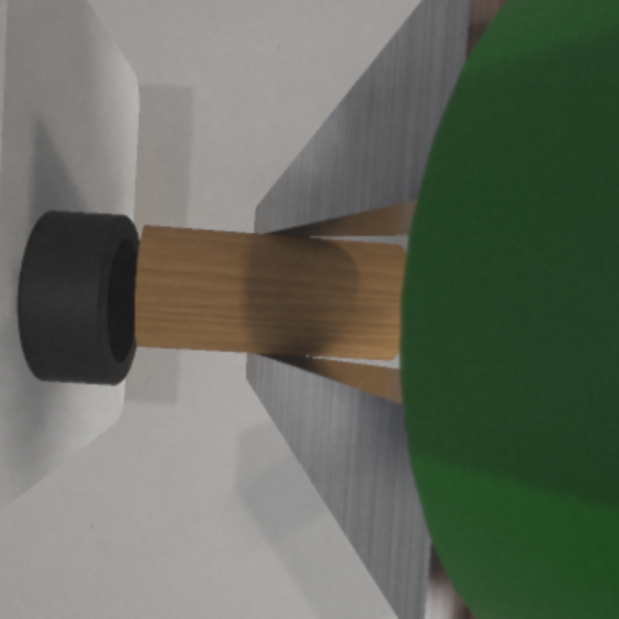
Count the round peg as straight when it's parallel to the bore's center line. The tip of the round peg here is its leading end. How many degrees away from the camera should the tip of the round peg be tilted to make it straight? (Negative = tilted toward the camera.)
7°
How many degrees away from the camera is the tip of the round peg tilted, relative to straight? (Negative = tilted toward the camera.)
-7°
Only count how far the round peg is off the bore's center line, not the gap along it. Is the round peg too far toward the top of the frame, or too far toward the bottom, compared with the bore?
Too far toward the top
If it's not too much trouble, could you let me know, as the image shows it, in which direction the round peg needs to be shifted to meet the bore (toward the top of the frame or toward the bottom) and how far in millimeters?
Toward the bottom of the frame, 2.7 mm
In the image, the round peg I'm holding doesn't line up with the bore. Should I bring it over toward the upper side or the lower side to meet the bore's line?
lower
